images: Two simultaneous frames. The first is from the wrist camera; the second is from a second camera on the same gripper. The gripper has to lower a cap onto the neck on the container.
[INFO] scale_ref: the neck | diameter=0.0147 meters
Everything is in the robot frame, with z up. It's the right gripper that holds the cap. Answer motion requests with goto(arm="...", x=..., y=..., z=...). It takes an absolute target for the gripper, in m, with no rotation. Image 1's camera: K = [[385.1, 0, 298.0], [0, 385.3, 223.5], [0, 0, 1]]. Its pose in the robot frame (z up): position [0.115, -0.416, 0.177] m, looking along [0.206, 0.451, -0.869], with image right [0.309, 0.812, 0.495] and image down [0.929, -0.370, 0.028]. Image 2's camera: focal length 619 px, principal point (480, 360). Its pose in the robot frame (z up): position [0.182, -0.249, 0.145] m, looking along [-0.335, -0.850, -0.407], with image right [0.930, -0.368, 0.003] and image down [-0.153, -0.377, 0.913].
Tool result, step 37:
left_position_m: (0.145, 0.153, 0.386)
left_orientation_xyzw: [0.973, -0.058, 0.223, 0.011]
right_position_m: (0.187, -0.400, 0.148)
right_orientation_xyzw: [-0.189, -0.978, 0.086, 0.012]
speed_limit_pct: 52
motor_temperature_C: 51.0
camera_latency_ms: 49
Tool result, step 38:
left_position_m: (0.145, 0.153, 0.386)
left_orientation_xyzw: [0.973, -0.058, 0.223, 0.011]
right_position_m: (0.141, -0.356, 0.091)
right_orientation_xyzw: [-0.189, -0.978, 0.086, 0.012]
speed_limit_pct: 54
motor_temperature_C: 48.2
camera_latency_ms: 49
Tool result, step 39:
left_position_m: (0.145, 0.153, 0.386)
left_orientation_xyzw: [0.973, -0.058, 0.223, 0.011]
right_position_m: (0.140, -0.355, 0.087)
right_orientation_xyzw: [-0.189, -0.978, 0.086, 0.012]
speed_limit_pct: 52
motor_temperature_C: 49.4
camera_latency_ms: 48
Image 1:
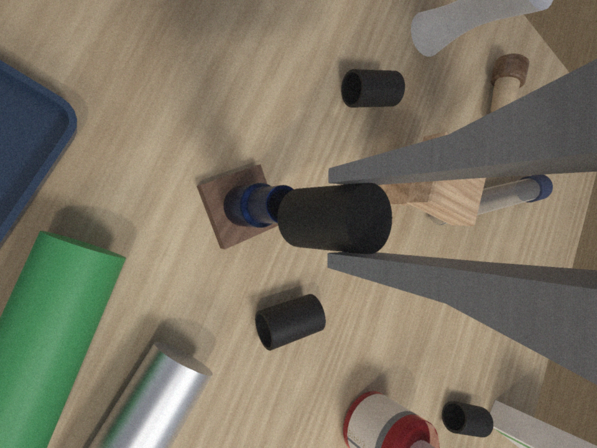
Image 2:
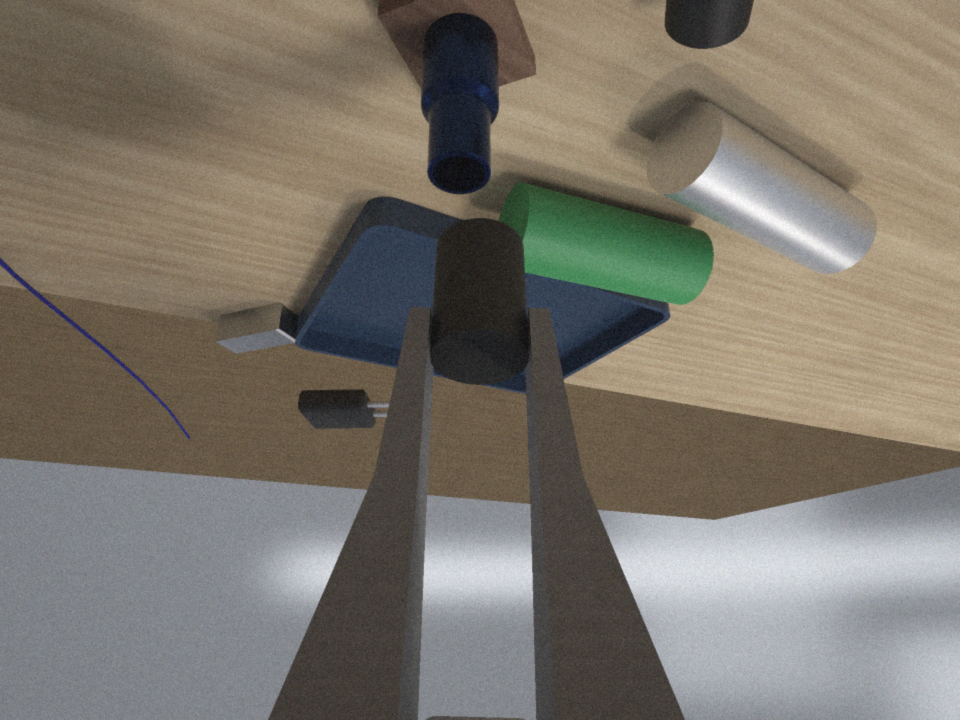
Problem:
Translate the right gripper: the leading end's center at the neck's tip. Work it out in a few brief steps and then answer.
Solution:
Now at (0.140, -0.355, 0.087)
Move by (-0.003, 0.005, -0.018)
x: 0.140 - 0.003 = 0.137
y: -0.355 + 0.005 = -0.350
z: 0.087 - 0.018 = 0.069
=> goto(arm="right", x=0.137, y=-0.350, z=0.069)
